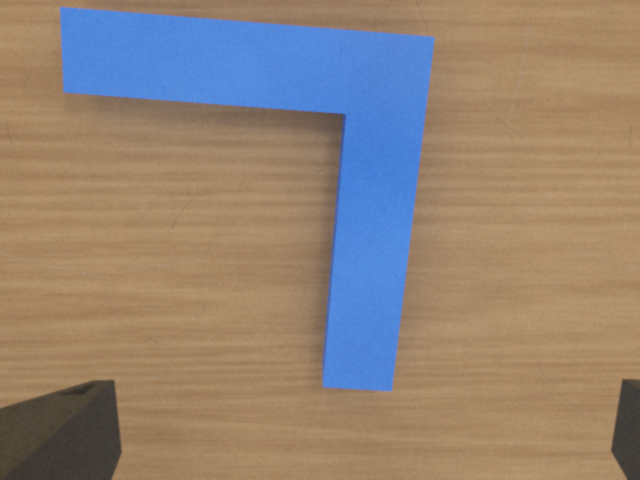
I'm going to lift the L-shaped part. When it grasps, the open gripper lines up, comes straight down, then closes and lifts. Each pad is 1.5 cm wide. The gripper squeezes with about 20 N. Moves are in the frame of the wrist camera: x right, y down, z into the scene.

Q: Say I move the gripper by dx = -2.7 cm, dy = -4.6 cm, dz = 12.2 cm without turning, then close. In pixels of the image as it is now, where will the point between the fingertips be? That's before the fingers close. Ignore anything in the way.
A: [276, 207]

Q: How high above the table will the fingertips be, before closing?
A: 0.9 cm

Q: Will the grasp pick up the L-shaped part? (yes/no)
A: no

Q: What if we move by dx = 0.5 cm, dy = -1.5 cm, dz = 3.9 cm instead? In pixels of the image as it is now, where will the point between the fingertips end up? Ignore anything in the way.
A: [374, 309]

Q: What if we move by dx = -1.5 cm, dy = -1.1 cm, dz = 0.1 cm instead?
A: [287, 357]

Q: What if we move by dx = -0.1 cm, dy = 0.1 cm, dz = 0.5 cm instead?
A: [360, 413]

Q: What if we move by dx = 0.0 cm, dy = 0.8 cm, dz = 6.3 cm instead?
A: [350, 378]

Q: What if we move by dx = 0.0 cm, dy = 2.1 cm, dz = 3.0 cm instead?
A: [357, 464]

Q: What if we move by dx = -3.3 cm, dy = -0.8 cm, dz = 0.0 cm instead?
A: [191, 372]
